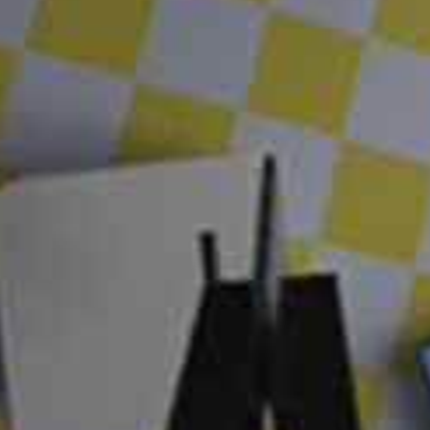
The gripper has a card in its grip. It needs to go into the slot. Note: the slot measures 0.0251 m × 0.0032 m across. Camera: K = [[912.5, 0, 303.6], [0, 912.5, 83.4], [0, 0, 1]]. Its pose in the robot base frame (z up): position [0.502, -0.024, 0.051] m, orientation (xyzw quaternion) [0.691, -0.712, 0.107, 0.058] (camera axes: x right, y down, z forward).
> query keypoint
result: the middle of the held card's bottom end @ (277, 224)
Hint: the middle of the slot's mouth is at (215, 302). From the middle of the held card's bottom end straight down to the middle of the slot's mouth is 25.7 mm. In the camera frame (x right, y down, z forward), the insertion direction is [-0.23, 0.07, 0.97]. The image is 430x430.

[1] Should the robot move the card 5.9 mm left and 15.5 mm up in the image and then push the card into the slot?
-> Not yet. That move goes the wrong way. Swing the card's back end 12° right and 26° up in the image, pivoting on its leading end. Shift the card 5.9 mm left and 15.5 mm down in the image. Then guide it straight in.
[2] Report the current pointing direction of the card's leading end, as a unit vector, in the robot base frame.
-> [0.44, -0.22, -0.87]
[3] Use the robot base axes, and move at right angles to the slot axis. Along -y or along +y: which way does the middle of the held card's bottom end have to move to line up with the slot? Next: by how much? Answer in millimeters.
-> 6.5 mm +y
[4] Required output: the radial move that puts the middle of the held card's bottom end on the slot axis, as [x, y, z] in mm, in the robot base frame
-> [-15.2, 6.5, 0.0]
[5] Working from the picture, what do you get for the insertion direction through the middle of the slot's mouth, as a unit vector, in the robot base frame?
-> [0.00, 0.00, -1.00]
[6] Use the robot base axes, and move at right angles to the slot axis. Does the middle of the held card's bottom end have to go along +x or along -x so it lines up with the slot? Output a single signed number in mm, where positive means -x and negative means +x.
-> 15.2
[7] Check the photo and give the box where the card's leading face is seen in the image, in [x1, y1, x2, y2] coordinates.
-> [262, 154, 292, 291]
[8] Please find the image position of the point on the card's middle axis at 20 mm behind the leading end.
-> (274, 303)
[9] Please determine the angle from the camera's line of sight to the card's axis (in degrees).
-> 31
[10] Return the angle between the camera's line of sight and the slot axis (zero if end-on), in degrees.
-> 12
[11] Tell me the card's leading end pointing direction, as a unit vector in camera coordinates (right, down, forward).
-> [0.00, -0.38, 0.93]
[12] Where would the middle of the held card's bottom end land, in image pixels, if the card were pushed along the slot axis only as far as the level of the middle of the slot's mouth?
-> (248, 213)
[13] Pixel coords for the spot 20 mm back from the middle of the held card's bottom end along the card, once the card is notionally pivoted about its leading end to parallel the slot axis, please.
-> (308, 236)
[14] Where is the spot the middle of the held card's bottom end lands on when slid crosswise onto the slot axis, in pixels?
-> (238, 329)
